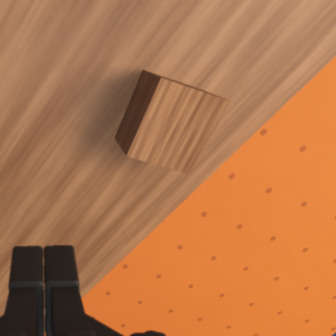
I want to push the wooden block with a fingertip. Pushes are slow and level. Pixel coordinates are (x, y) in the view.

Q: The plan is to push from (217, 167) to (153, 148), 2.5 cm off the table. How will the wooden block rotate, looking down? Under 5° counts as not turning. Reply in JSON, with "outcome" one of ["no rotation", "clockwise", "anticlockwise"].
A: {"outcome": "clockwise"}
